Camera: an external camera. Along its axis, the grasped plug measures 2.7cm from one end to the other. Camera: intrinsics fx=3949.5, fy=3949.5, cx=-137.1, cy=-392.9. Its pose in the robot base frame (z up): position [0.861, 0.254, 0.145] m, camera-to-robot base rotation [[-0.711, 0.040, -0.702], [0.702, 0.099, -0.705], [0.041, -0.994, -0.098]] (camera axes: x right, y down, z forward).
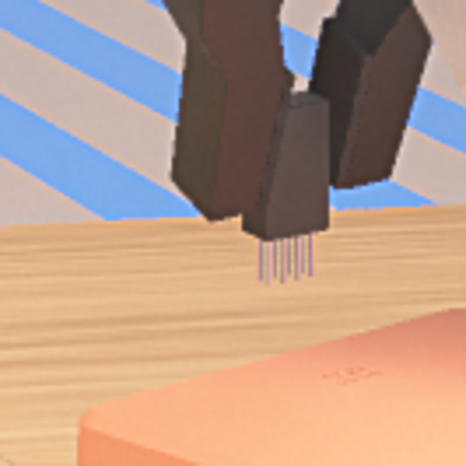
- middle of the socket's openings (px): (351, 374)
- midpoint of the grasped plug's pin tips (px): (285, 278)
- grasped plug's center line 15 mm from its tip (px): (285, 179)
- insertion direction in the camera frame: [-0.04, 0.99, 0.10]
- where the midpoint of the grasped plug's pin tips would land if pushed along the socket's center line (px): (281, 352)

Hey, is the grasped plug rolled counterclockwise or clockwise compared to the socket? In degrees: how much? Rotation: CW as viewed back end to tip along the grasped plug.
Hard to tell from this view: somewhere between 34.0° clockwise and 7.0° clockwise. A closer look or another angle would help.

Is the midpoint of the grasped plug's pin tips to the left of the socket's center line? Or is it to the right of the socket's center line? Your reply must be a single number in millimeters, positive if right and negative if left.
-10.2

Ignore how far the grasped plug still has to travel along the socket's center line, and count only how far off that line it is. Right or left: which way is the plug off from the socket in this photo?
It's off to the left.

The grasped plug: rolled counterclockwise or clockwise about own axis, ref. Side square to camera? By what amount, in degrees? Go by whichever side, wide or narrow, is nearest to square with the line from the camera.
Can't tell exactly from this view: probably between 28.0° counterclockwise and 56.0° counterclockwise. I'd look again from closer, or from another side.

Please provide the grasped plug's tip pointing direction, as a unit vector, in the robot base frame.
[-0.08, 0.00, -1.00]

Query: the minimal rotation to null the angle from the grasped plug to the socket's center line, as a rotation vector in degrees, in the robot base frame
[0, -4, 0]

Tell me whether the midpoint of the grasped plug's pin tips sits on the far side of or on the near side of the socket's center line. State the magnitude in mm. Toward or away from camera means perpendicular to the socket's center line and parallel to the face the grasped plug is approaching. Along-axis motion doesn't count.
8.4 mm to the far side

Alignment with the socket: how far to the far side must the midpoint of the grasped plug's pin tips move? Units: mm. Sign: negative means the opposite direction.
-8.4

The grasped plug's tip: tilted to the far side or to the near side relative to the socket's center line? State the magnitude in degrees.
3.5° to the far side

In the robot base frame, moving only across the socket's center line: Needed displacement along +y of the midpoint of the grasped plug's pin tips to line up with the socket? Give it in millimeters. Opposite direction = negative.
13.2

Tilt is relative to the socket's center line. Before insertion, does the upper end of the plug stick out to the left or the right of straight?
left
